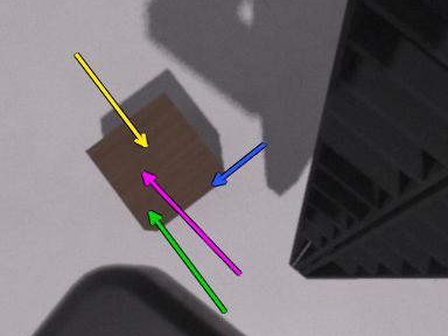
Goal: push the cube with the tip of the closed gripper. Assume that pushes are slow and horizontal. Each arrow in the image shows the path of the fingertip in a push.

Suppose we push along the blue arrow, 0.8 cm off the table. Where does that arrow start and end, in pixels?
From [263, 144] to [214, 183]

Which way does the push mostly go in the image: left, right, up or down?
left

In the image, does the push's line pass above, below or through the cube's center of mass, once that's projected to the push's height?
Below it

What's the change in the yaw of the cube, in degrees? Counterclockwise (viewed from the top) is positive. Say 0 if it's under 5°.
-17
